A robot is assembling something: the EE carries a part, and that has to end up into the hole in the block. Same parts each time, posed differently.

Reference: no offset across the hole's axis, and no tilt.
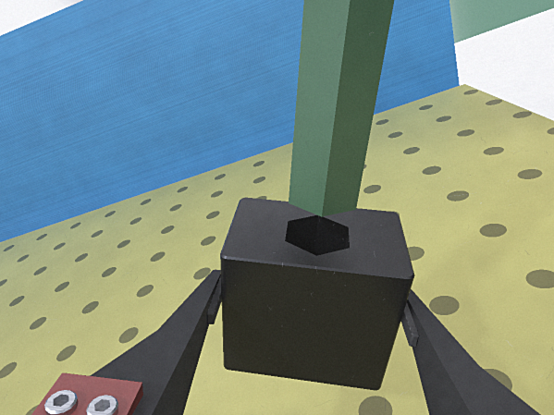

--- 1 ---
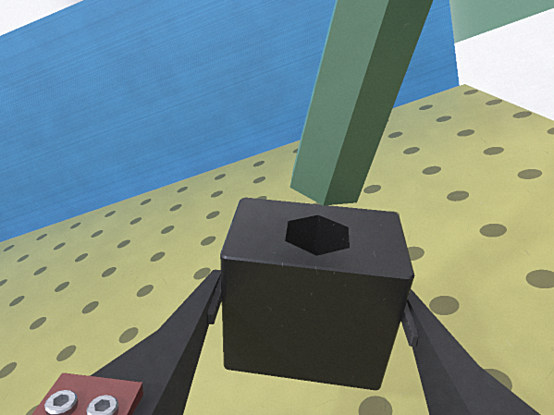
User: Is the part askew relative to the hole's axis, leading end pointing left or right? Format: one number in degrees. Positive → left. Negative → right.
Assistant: +9

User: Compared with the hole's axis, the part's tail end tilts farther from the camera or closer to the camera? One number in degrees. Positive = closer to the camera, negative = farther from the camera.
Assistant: +1

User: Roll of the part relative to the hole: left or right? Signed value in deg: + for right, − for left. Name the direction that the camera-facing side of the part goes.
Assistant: 0

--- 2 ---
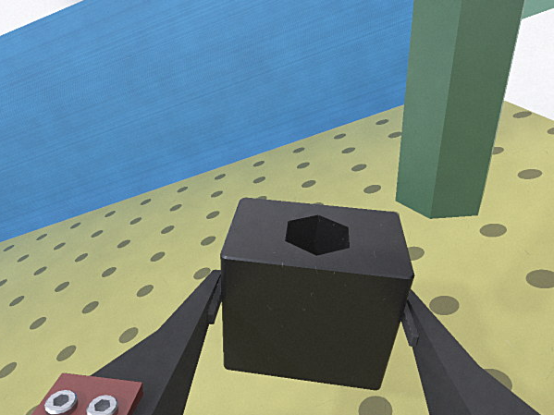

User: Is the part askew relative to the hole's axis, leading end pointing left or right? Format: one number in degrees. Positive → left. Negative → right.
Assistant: -7

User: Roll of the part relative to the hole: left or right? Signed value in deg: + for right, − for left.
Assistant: -22

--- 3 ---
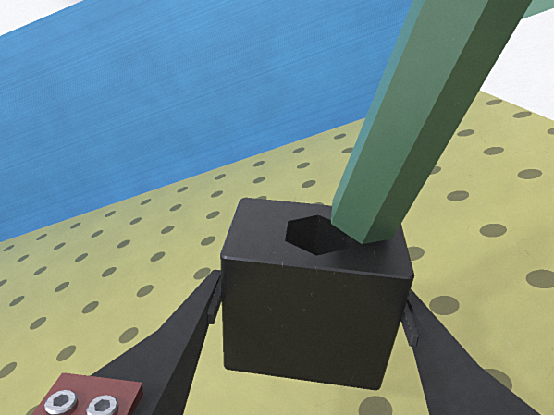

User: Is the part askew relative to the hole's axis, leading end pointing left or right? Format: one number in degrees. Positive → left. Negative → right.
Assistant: +11

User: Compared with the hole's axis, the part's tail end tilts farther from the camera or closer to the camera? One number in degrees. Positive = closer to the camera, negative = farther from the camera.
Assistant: +9

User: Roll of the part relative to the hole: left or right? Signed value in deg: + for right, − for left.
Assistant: -1

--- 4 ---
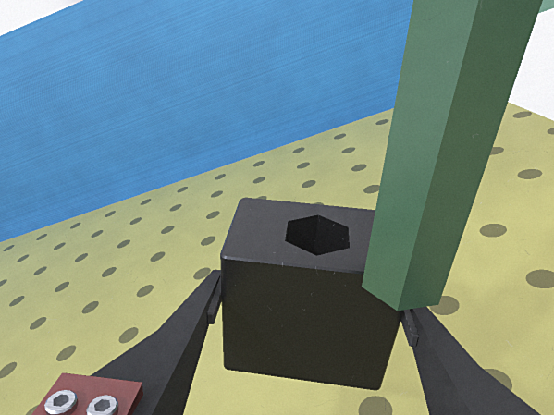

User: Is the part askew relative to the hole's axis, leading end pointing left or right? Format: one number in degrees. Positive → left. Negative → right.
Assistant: -2

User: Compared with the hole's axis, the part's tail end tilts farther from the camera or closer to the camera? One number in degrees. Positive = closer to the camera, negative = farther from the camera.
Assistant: +3

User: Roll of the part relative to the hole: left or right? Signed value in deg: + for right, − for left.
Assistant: -12

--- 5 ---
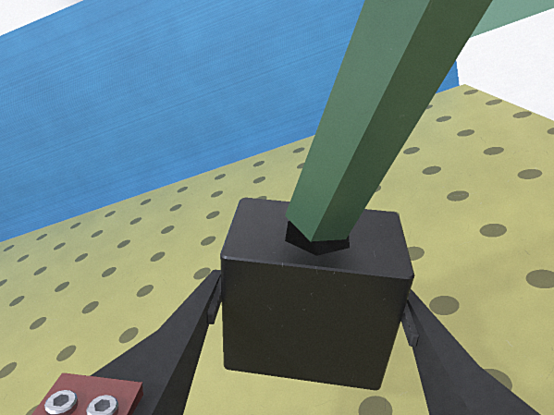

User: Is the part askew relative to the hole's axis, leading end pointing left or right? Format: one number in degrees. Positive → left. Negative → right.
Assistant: +12

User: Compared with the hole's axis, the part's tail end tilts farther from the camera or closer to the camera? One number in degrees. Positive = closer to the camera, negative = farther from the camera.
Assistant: +18

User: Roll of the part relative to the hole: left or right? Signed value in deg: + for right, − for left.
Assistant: -9

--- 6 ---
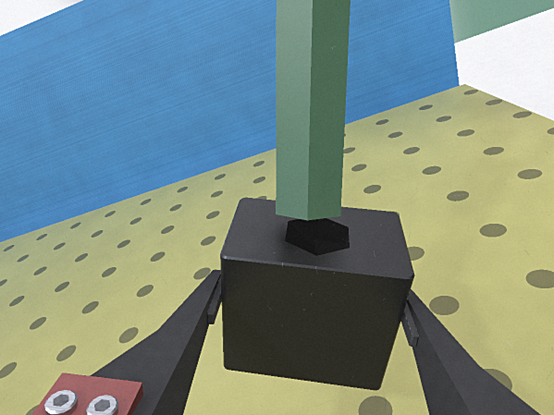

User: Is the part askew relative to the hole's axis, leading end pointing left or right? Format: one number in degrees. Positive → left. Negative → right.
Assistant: -5

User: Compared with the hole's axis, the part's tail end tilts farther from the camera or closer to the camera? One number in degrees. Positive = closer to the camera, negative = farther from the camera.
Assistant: -17

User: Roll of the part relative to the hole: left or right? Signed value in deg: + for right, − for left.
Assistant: 0

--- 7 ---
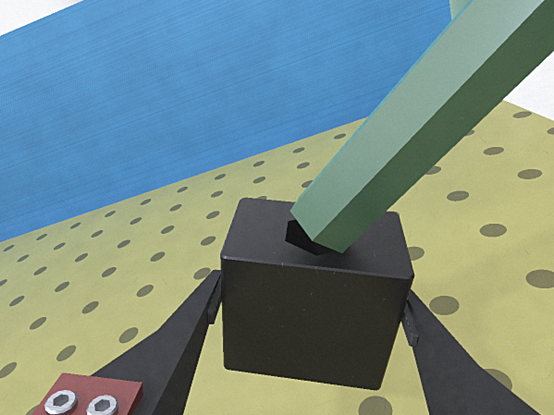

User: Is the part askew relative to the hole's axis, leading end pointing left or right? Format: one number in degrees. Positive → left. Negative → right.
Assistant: +32

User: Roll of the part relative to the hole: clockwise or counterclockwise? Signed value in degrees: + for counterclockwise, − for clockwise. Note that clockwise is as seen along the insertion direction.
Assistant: -12
